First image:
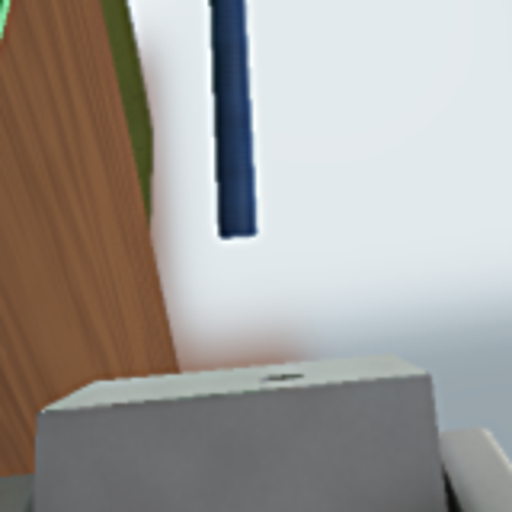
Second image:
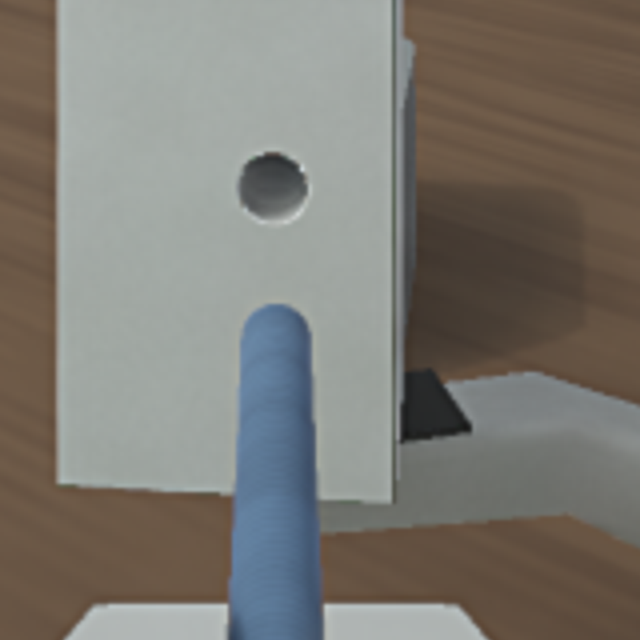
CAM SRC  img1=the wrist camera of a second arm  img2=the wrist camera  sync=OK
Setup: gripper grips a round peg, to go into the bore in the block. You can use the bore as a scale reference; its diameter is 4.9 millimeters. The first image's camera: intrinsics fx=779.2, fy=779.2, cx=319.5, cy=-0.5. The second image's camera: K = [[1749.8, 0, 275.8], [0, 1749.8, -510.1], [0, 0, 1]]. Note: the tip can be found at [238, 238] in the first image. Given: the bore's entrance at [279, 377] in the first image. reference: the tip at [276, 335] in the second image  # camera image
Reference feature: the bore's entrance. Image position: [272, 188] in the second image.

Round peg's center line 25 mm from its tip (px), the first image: [228, 13]
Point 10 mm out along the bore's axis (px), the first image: [273, 276]
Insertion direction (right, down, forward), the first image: [0.08, 0.94, -0.34]
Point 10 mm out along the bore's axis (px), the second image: [257, 249]
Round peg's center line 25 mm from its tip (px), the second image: [276, 582]
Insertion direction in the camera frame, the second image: [0.10, 0.00, 1.00]
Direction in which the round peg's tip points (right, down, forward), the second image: [0.00, 0.00, 1.00]
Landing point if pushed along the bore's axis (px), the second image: [295, 240]
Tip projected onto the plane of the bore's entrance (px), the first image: [244, 383]
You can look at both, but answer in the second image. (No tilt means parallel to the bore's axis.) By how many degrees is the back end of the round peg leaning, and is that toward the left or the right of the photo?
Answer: 5°, toward the right.
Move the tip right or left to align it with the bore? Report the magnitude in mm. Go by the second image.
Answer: Left, 2 mm
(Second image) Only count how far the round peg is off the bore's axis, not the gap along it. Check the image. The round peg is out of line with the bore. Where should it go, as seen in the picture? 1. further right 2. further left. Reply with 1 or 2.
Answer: 2
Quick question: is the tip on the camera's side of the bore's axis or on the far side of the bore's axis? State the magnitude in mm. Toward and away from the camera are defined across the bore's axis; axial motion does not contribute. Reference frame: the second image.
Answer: Far side, 3 mm
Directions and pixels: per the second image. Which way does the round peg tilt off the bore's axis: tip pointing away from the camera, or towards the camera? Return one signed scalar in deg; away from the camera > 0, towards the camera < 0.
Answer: +1
